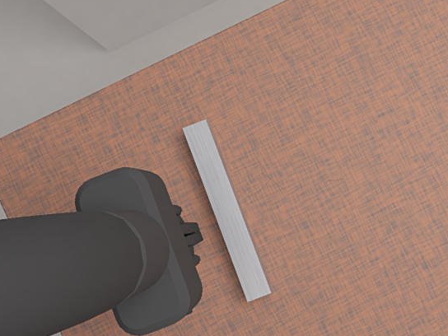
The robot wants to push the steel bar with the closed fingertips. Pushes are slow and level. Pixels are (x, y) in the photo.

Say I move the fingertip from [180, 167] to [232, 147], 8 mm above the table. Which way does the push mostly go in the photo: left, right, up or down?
right

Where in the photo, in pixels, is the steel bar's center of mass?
[228, 209]

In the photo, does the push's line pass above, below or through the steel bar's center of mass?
Above it

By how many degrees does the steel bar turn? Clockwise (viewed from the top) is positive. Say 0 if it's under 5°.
25
